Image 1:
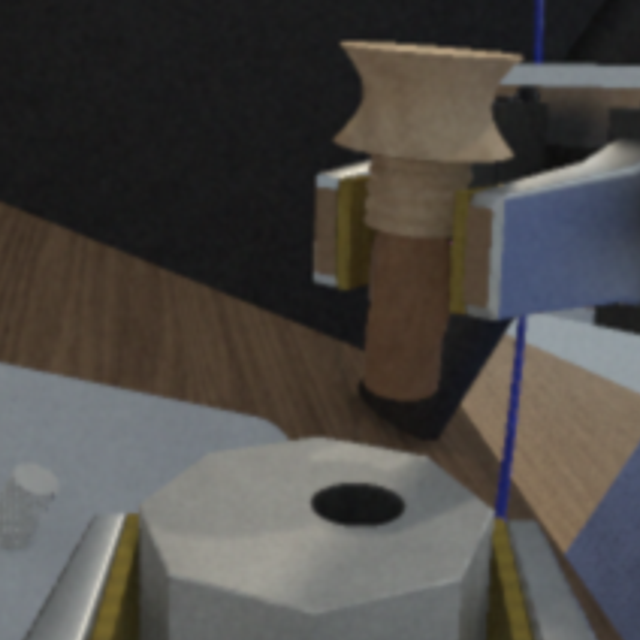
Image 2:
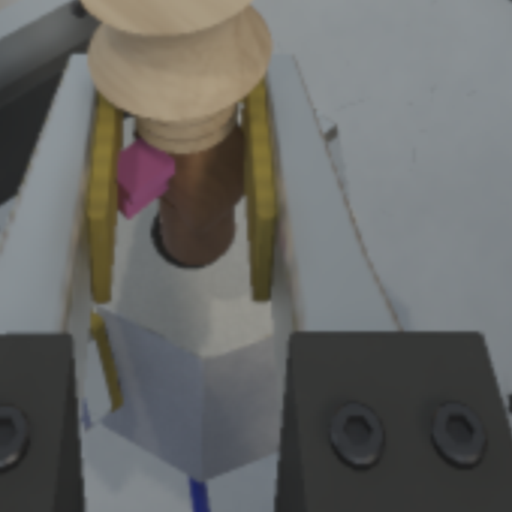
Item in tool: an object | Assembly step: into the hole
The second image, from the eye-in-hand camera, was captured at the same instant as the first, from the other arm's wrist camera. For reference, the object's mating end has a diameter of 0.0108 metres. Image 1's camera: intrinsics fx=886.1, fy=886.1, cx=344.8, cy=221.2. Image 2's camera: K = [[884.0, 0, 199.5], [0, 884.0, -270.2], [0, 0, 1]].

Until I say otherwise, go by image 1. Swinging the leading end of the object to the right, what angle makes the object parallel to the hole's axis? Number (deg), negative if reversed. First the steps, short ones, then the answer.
Leading end at (400, 384)
30 mm back along its center line: (419, 179)
If it were straight, that would be at (408, 176)
The difference has a component of 11.1 px to the right
At about 7.33 px/mm, that's 11.1 / 7.33 = 1.5 mm
Its rear end leans asin(1.5 / 30) = 3° that way, so its leading end points to the left
Final answer: 3
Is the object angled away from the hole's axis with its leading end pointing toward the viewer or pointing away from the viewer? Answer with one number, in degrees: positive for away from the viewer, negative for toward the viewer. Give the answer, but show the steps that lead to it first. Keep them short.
If it were straight, the object would be seen about 71° from end-on
It's seen about 67° from end-on
Its rear end leans 71 - 67 = 4° toward the viewer, so its leading end points away from the viewer
Final answer: 4
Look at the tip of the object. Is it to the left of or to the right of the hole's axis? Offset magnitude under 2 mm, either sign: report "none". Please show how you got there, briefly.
Leading end at (400, 384), hole at (357, 503)
Gap along the axis ≈ 14.0 mm
Pushed straight in, it lands at (396, 477)
Its miss has a component of 37.8 px to the right
Scale that way ≈ 7.1 px/mm
Offset = 37.8 / 7.1 = 5.3 mm
Final answer: right
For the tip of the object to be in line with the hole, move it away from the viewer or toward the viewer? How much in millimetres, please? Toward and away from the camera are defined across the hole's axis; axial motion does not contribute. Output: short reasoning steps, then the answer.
Image 1: leading end at (400, 384), hole at (357, 503)
Image 2: leading end at (199, 232), hole at (190, 231)
Let g be the gap along the axis, d the offset away from image 1's camera, and s the offset to the right in image 1
s ≈ 5.3 mm
In image 1 it looks 16.5 mm out along the axis: 0.89 g + 0.45 d - 0.01 s = 16.5
In image 2 it looks -0.2 mm out along the axis: 0.59 g - 0.64 d - 0.49 s = -0.2
Solving: g = 14.0 mm, d = 9.1 mm
Final answer: 9.1 mm toward
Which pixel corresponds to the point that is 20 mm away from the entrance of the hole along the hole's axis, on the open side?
(362, 362)
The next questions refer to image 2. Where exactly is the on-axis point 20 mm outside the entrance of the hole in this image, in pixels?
(192, 142)
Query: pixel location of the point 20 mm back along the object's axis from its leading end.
(188, 129)
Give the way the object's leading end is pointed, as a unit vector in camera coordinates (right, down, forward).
[0.07, 0.92, 0.39]
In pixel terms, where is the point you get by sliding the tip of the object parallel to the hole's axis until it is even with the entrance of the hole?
(198, 294)
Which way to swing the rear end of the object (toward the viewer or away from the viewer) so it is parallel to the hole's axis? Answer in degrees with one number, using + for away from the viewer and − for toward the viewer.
-2
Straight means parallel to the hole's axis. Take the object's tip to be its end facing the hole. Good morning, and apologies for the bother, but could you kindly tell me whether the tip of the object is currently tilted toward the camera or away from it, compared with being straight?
Toward
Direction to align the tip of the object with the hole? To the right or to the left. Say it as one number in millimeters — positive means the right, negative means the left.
-1.3
